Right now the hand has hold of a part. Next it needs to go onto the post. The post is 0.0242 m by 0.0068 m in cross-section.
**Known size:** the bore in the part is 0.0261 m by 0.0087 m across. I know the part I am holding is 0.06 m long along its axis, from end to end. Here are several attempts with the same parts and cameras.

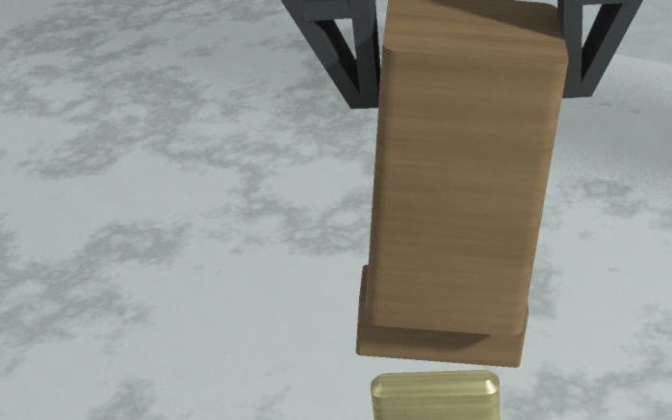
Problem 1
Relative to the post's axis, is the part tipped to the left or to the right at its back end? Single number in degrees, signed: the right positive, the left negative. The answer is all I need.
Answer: 8.2
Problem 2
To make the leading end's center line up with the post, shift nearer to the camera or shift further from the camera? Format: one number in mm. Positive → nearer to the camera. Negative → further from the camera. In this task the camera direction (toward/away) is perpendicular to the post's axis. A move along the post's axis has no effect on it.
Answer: -2.1
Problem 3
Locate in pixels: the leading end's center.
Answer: (437, 342)
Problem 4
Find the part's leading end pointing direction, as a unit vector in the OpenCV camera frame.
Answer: [-0.07, 0.81, 0.58]

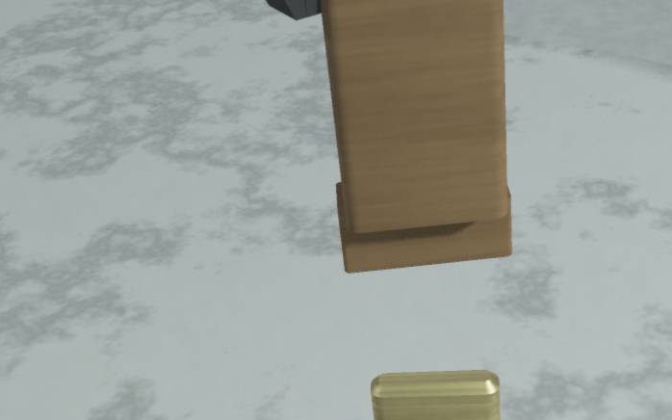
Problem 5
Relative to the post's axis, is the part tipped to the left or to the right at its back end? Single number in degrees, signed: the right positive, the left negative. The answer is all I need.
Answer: 0.0
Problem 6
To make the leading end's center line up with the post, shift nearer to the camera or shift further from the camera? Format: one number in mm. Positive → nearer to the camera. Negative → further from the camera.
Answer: 4.0
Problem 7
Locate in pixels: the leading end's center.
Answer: (425, 247)
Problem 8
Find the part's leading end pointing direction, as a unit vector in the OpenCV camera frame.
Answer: [0.07, 0.82, 0.57]

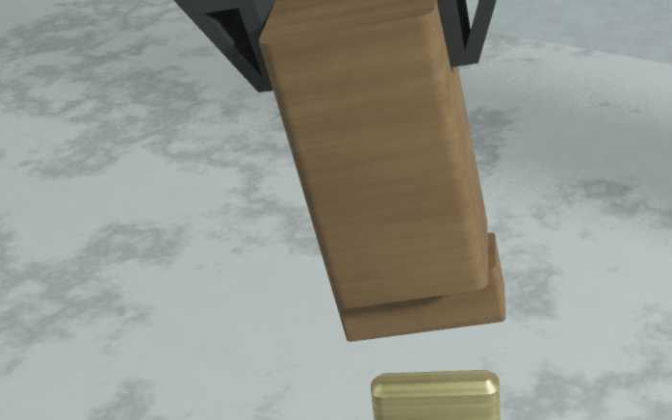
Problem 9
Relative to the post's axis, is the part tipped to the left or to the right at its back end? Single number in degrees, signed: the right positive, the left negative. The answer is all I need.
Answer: -7.6
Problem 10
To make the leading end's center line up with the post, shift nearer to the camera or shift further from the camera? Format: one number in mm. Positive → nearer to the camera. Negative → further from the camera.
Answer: 3.4
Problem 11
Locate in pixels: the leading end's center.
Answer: (426, 313)
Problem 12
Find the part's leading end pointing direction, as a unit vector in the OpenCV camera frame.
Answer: [0.20, 0.81, 0.55]

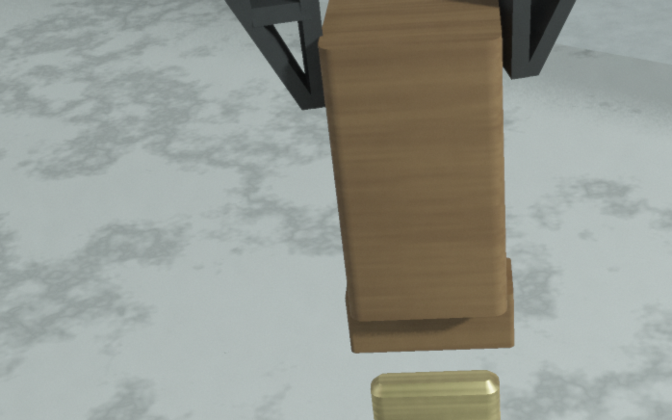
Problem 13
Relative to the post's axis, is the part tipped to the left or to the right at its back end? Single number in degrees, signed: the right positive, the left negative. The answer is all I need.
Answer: 0.1
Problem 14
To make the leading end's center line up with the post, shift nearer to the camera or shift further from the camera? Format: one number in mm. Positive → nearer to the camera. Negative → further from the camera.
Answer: 0.3
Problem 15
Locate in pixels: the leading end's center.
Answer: (432, 331)
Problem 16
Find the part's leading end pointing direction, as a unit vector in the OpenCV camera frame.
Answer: [0.07, 0.82, 0.57]

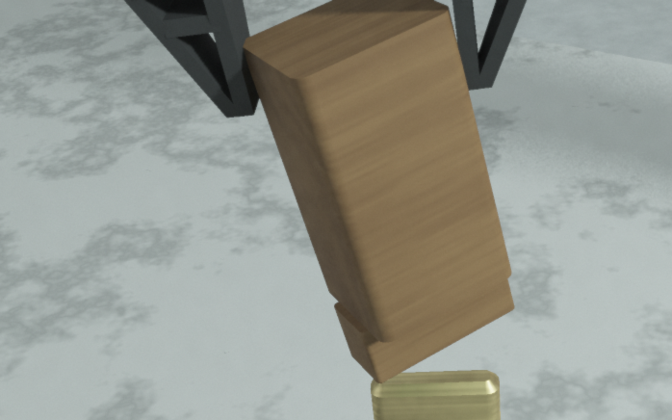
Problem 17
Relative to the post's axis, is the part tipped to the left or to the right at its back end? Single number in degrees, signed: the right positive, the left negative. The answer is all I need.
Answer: -10.2
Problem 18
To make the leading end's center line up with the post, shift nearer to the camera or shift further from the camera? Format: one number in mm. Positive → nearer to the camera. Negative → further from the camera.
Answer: 0.0
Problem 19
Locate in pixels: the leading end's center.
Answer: (433, 332)
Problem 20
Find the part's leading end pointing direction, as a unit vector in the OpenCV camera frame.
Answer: [0.25, 0.79, 0.56]

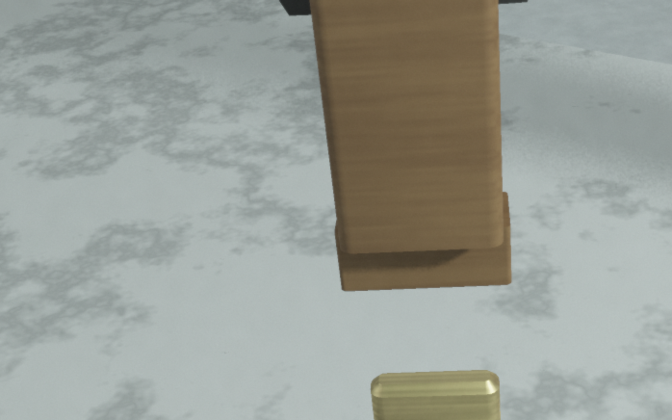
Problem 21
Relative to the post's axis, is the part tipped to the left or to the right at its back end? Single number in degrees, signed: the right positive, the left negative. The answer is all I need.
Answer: 0.0
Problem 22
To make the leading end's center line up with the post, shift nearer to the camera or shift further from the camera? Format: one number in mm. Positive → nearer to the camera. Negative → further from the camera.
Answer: 0.0
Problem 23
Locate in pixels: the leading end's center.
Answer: (426, 270)
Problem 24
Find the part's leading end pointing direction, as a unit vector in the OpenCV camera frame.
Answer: [0.07, 0.82, 0.57]

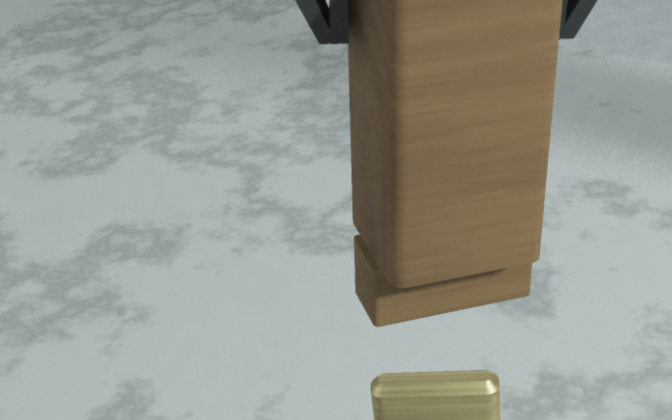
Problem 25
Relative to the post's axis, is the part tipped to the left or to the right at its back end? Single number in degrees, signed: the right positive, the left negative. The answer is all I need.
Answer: 4.3
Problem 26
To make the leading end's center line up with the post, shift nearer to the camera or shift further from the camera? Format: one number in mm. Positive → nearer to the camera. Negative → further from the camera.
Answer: -0.2
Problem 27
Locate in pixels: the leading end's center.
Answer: (442, 294)
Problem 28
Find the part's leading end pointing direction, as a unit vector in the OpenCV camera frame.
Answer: [0.00, 0.82, 0.58]

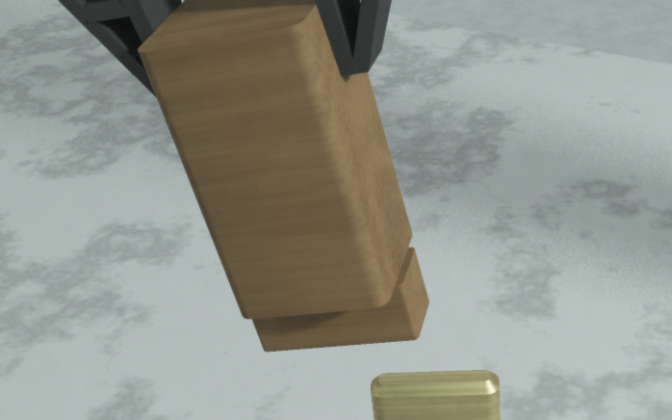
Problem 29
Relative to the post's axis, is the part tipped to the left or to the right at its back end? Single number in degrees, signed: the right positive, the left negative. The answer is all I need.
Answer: -9.6
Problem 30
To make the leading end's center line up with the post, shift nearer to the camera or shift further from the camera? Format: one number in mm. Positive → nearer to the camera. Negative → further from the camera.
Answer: -0.9
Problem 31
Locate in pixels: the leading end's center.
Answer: (346, 327)
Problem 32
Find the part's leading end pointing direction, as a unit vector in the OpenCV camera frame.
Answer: [0.24, 0.81, 0.53]
